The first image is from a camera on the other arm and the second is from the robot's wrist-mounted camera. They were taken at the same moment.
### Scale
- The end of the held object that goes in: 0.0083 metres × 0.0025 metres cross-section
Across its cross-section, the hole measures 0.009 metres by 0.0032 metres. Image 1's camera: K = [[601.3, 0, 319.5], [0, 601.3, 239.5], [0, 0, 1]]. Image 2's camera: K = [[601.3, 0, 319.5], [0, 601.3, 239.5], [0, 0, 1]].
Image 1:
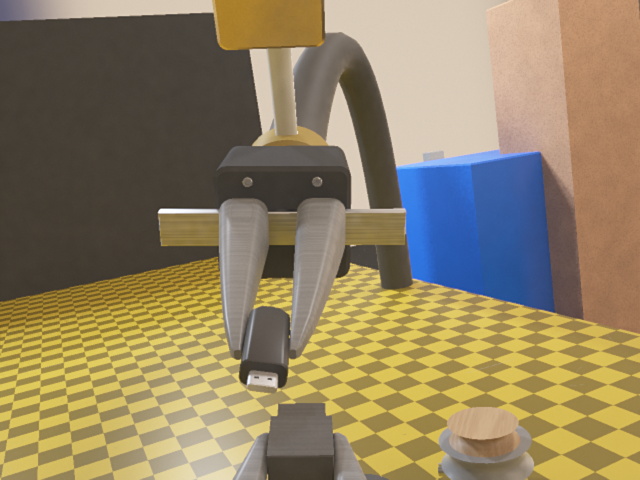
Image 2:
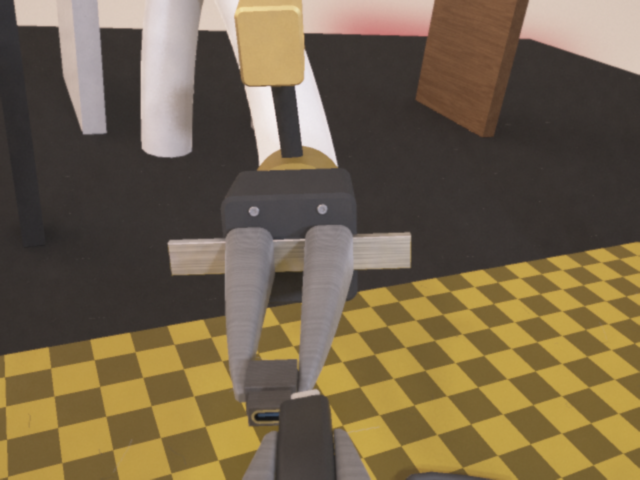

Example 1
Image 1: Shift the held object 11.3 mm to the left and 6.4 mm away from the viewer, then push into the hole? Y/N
No. That move goes the wrong way. Turn the held object 9 degrees clockwise, as seen from its rear end. Shift the held object 11.3 mm to the right and 6.4 mm away from the viewer. Then push it straight in.

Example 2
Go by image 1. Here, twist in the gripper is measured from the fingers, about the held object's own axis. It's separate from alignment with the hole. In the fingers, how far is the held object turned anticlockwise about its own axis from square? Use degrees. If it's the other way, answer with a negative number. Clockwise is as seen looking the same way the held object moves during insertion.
9

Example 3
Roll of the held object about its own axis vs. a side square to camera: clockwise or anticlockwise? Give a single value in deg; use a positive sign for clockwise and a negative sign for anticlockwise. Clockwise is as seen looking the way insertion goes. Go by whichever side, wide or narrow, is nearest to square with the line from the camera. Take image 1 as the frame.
-2

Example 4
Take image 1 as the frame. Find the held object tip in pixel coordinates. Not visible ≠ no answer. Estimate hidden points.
[261, 388]

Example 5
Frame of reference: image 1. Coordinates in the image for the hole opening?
[301, 413]

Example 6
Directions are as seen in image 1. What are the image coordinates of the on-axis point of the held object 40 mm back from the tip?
[269, 321]

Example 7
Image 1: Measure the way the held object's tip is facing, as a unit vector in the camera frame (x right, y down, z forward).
[0.03, 0.32, -0.95]

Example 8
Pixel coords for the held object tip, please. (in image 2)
[305, 394]

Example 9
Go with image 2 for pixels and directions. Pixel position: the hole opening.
[269, 416]

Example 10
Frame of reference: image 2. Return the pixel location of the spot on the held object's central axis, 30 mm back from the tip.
[306, 465]

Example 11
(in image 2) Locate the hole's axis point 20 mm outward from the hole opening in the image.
[264, 463]

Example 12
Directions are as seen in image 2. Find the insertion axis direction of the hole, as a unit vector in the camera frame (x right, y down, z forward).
[-0.02, -0.33, 0.95]

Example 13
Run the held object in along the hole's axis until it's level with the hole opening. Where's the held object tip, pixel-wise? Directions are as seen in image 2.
[305, 393]

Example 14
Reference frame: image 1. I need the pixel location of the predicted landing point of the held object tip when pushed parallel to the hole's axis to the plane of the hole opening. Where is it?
[261, 390]
